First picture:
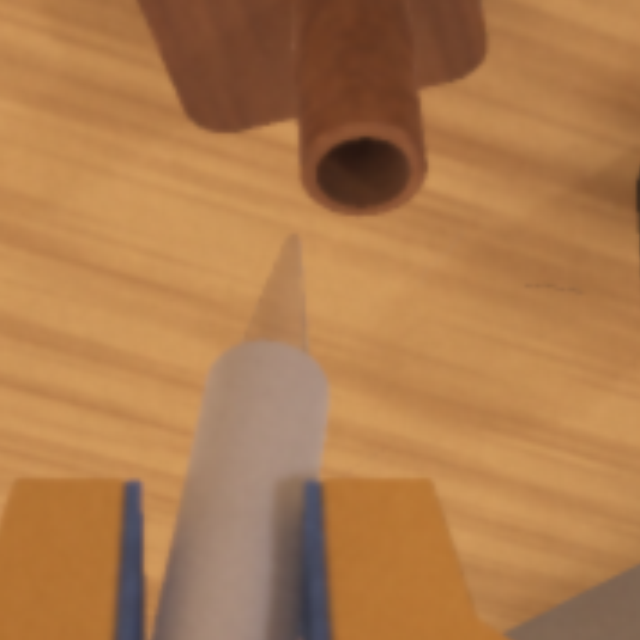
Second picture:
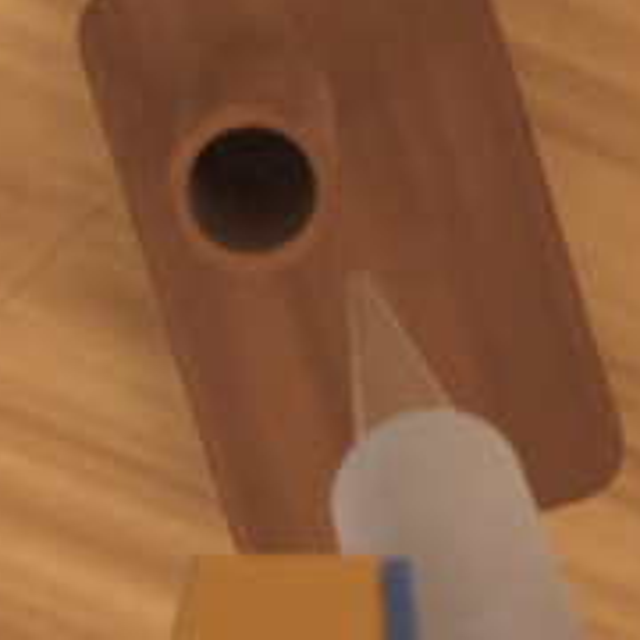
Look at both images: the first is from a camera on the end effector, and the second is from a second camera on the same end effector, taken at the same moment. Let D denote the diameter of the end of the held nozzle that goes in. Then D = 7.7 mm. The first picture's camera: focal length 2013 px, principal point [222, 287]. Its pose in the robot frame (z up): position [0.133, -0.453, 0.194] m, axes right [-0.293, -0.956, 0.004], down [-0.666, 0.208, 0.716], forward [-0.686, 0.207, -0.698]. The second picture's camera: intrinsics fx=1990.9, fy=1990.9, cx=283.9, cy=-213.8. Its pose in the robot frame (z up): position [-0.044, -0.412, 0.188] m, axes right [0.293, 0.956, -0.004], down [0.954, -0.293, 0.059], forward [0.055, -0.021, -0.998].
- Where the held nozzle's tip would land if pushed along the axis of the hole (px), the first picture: [289, 152]
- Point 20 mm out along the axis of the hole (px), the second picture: [244, 269]
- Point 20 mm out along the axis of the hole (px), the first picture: [374, 312]
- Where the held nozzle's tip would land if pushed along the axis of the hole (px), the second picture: [353, 228]
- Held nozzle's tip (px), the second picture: [359, 280]
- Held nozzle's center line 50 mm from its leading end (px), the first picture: [234, 584]
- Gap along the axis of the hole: 12.9 mm
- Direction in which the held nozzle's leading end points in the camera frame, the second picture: [-0.12, -0.26, 0.96]
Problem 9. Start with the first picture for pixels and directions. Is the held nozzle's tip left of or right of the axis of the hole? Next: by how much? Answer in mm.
Left, 7.5 mm
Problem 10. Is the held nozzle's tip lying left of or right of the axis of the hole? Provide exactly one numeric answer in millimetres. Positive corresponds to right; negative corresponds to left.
-7.5
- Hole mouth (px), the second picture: [251, 190]
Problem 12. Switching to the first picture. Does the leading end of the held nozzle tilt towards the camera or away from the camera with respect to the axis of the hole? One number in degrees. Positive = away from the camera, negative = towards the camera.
12
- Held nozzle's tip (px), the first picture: [293, 240]
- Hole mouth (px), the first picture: [363, 173]
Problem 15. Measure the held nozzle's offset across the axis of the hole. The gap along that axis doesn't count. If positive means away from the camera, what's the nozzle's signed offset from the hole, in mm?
-3.6 mm
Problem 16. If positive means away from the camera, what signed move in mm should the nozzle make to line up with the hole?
+3.6 mm
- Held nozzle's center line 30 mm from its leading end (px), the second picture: [445, 550]
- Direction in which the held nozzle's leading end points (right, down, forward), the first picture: [0.12, -0.56, 0.82]
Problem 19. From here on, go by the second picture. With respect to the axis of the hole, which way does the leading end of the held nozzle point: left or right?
Left
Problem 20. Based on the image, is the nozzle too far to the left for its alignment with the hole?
No
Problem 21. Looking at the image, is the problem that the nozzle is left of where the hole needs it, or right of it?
It's right of it.
